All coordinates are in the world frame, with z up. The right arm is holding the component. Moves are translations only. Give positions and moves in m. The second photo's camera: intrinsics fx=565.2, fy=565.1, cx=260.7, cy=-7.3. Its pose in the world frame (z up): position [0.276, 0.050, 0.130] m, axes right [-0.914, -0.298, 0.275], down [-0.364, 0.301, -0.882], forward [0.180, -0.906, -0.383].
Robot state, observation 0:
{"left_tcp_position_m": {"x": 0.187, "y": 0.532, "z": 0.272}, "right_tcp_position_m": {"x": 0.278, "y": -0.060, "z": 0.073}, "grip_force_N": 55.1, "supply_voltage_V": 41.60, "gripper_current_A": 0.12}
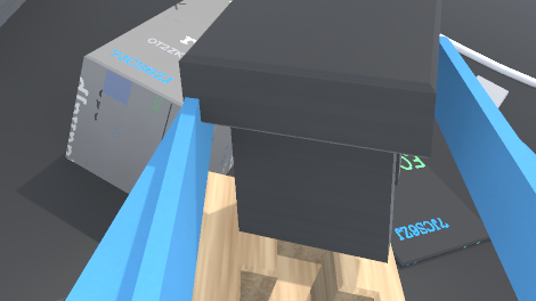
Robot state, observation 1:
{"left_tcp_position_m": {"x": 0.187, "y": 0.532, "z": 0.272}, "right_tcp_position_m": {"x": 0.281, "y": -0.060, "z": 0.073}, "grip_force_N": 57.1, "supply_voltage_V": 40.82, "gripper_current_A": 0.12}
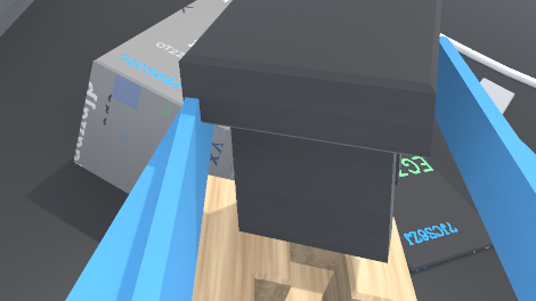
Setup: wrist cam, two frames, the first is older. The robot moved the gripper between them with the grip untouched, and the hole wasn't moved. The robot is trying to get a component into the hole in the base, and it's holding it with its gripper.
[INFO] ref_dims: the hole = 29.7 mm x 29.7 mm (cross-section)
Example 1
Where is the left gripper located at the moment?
{"x": 0.187, "y": 0.532, "z": 0.272}
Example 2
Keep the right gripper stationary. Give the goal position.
{"x": 0.281, "y": -0.060, "z": 0.073}
